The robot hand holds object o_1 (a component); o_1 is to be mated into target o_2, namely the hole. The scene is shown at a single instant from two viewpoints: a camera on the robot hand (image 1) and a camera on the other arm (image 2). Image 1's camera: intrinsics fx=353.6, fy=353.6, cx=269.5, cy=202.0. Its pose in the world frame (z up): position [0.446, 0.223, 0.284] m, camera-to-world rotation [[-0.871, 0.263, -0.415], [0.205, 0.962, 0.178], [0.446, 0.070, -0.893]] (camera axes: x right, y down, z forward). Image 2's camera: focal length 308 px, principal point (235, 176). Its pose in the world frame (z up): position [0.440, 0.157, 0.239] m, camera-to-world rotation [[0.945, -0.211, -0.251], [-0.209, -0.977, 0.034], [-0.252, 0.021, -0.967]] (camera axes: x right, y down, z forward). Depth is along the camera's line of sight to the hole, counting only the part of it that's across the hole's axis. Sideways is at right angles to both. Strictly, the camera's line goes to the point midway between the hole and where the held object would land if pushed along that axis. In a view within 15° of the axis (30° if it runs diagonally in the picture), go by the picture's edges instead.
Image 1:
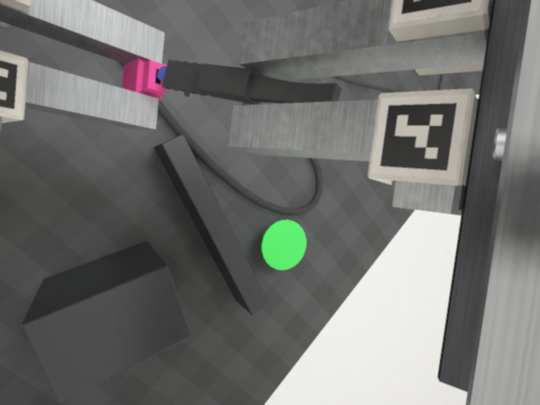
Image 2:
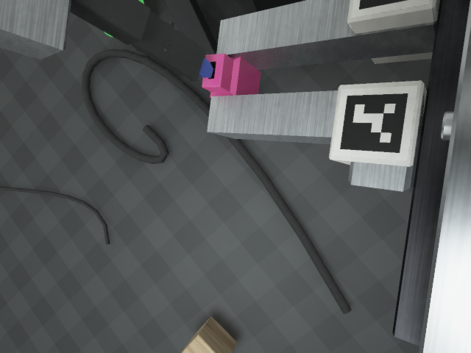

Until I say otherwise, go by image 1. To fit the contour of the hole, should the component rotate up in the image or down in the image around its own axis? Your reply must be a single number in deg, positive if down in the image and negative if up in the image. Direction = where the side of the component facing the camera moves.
+5
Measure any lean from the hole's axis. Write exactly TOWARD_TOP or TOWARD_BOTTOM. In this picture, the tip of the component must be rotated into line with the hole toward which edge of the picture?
TOWARD_BOTTOM
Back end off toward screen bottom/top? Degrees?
Toward screen bottom, 17°
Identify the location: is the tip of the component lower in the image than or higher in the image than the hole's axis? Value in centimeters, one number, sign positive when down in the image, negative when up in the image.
-0.11
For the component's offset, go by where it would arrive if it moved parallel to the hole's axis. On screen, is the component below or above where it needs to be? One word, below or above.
above
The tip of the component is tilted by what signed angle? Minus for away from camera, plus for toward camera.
+8°
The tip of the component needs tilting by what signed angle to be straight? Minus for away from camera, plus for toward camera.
-8°
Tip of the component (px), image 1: (159, 73)
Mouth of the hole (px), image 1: (158, 76)
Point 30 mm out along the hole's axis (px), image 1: (201, 61)
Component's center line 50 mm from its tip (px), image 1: (272, 90)
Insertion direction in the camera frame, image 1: [-0.66, -0.11, 0.74]
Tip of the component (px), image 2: (211, 73)
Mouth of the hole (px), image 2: (212, 70)
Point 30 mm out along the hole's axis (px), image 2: (136, 24)
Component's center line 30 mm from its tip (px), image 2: (117, 14)
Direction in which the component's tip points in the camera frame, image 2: [0.68, 0.24, 0.69]
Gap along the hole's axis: 0.05 cm
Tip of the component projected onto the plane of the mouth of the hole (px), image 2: (212, 74)
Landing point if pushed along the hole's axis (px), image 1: (158, 73)
